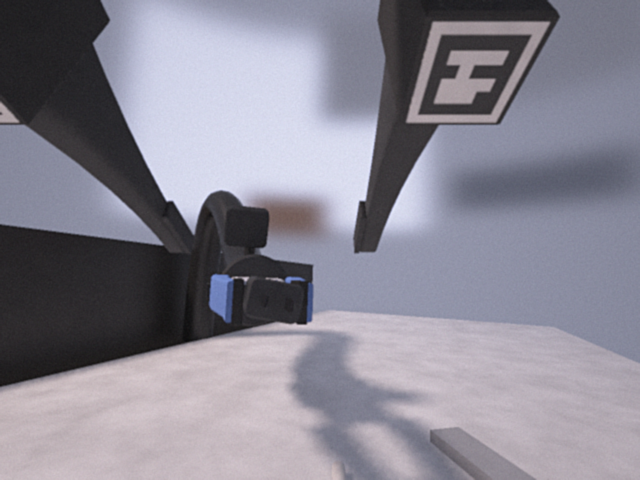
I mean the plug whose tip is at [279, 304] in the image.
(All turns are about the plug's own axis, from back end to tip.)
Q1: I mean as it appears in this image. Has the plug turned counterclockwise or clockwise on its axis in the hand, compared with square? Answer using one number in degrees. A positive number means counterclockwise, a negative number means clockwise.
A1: -9.5
